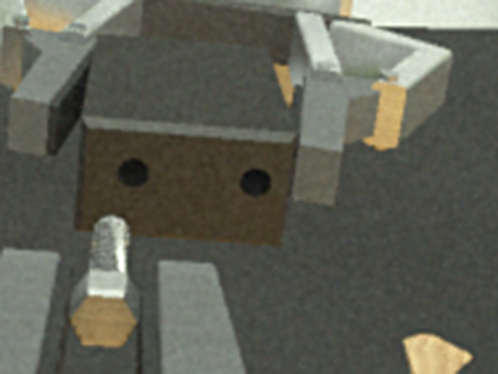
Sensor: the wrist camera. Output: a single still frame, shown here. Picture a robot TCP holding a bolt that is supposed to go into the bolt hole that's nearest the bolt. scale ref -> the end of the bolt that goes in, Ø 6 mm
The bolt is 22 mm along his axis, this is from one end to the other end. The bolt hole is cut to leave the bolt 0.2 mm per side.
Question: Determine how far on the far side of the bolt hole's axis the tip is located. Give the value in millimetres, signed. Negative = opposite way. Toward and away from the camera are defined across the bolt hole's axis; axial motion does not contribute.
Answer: -2
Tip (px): [111, 231]
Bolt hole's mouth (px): [133, 173]
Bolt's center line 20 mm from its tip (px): [104, 309]
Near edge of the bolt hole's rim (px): [134, 158]
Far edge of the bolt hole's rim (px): [132, 187]
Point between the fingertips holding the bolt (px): [106, 295]
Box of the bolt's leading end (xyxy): [94, 216, 128, 247]
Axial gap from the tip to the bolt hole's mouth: 25 mm
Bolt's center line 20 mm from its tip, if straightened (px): [104, 309]
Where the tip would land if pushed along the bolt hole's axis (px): [117, 160]
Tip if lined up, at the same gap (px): [129, 246]
